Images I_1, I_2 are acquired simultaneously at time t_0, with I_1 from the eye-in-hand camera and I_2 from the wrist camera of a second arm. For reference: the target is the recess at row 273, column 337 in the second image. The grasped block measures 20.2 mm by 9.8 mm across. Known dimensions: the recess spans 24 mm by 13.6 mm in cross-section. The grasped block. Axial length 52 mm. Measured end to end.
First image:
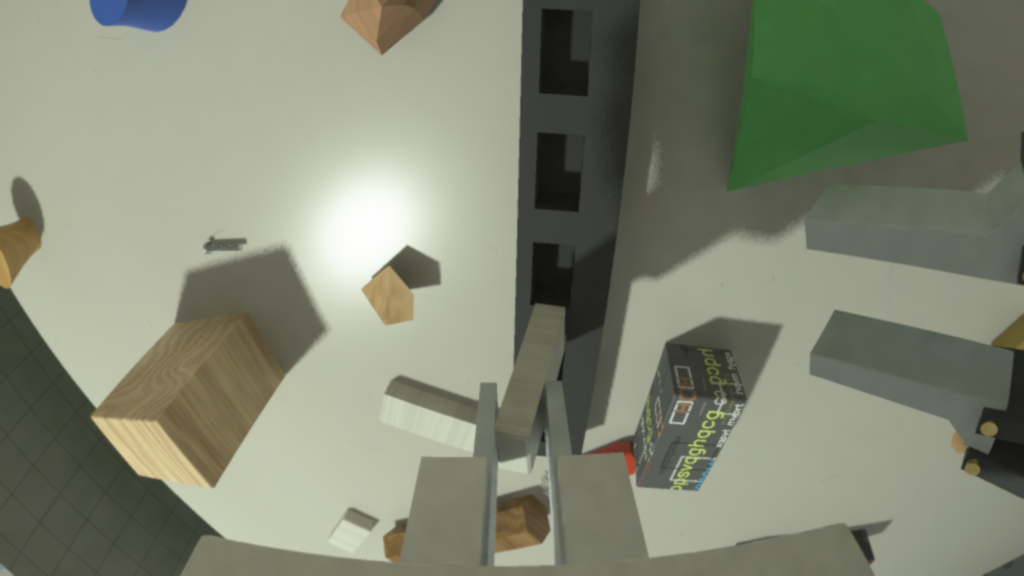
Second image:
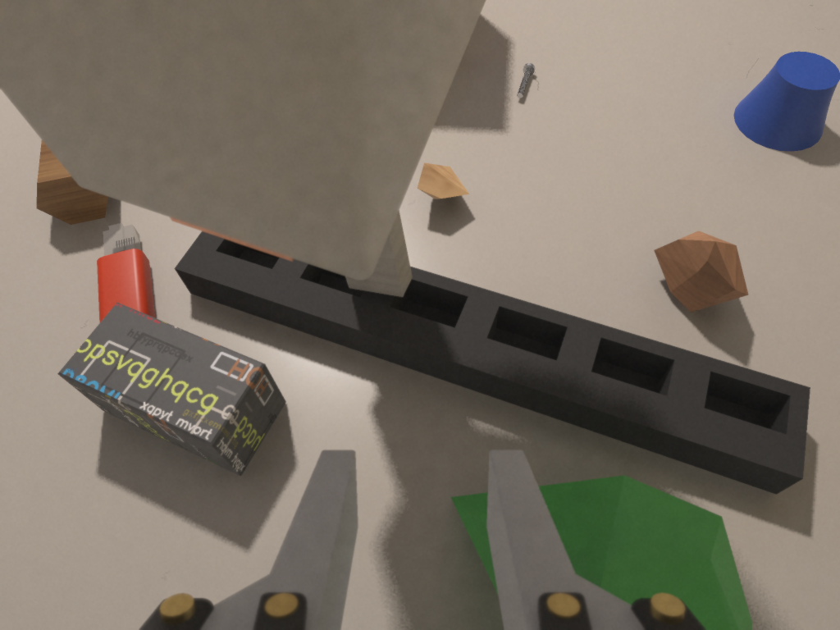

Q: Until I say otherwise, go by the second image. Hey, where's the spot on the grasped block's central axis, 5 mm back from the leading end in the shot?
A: [378, 274]

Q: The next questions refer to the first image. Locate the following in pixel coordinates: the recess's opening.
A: [545, 359]

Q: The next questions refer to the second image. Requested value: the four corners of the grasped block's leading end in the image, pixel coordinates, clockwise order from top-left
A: [361, 272], [409, 280], [401, 296], [352, 288]

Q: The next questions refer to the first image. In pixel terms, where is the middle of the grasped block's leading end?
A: [550, 325]

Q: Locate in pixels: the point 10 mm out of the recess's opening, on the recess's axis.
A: [543, 377]

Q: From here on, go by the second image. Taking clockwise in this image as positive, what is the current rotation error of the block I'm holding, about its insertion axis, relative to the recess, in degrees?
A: -3°

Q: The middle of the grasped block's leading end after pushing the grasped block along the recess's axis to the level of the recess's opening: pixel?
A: [381, 289]

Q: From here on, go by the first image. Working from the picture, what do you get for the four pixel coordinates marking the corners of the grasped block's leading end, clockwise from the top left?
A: [538, 304], [562, 307], [562, 345], [540, 342]

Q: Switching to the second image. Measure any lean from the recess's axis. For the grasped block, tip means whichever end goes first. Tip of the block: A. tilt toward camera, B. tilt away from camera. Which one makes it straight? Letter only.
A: B

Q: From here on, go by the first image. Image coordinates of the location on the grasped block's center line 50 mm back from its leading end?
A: [513, 450]

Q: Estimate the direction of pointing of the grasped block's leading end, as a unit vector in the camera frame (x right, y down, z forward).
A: [0.26, -0.64, 0.72]

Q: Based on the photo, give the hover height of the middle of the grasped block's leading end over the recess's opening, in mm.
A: 3 mm

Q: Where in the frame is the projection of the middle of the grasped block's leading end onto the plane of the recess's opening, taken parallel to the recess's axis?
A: [551, 320]

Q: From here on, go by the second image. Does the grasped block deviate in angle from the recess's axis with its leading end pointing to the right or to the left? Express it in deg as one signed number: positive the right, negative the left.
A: 3

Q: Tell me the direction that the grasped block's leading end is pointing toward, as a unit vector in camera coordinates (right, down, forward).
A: [0.13, 0.65, 0.75]

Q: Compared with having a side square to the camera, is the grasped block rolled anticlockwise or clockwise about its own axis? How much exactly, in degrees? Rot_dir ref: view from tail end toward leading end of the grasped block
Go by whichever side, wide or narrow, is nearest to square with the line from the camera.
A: Clockwise, 32 degrees

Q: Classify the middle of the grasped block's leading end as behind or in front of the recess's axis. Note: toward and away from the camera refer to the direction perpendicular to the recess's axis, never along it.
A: In front

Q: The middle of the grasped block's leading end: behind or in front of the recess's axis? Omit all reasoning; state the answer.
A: In front

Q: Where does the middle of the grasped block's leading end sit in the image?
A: [381, 284]

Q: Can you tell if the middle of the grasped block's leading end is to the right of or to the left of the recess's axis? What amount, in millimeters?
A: Right, 14 mm

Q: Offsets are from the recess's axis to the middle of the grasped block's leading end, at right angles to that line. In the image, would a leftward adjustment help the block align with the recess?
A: Yes

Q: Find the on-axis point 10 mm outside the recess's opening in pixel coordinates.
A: [333, 256]
